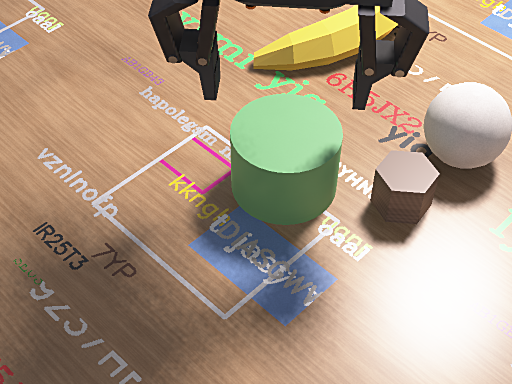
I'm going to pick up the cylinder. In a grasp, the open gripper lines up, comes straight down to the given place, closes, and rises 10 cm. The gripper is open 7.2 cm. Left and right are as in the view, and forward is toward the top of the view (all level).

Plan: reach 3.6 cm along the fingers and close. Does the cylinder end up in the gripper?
Yes.
